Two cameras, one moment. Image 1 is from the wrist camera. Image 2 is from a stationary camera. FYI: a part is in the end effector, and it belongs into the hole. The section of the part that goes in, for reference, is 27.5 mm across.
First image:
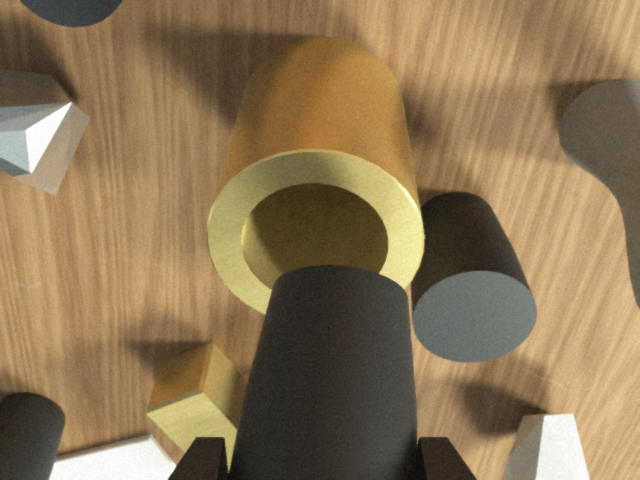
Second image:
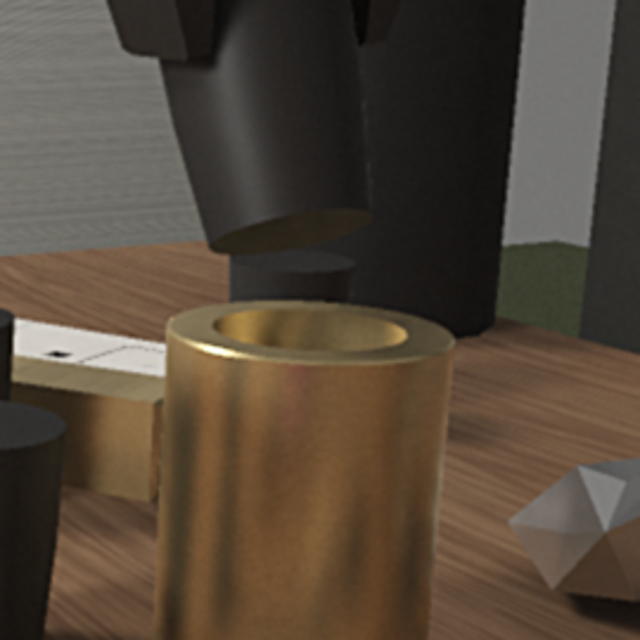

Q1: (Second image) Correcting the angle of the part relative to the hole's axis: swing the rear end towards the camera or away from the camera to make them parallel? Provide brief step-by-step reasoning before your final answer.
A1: If it were straight, the part would be seen about 81° from end-on
It's seen about 102° from end-on
Its rear end leans 102 - 81 = 21° away from the camera, so its leading end points towards the camera
Answer: towards

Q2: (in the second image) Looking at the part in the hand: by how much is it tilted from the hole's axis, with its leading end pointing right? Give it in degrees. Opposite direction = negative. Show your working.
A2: Leading end at [290, 233]
30 mm back along its center line: [254, 36]
If it were straight, that would be at [303, 20]
The difference has a component of 50.3 px left
At about 7.16 px/mm, that's 50.3 / 7.16 = 7.0 mm
Its rear end leans asin(7.0 / 30) = 13° that way, so its leading end points right
Answer: 13

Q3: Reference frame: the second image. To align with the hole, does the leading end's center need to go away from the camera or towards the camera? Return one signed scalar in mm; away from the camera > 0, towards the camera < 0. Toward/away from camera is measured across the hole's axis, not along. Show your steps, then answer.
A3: The second image: leading end at [290, 233], hole at [308, 329]
The first image: leading end at [340, 296], hole at [314, 246]
Let g be the gap along the axis, d the offset away from the second image's camera, and s the offset to the right in the second image
s ≈ -3.5 mm
In the second image it looks 13.7 mm out along the axis: 0.98 g + 0.21 d = 13.7
In the first image it looks 4.9 mm across the axis (right is positive): -0.64 d - 0.77 s = 4.9
Solving: g = 14.7 mm, d = -3.4 mm
Answer: 3.4
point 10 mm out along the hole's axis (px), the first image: [312, 279]
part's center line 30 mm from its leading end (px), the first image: [323, 476]
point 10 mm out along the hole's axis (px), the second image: [312, 262]
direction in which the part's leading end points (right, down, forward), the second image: [0.14, 0.98, -0.15]
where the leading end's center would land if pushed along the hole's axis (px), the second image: [283, 332]
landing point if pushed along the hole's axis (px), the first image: [340, 245]
